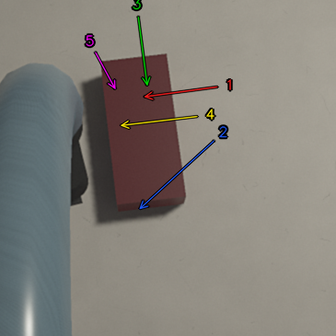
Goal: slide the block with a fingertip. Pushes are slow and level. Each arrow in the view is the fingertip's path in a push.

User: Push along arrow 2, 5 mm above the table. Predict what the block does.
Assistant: It slides, and turns clockwise by about 30° (seen from above).
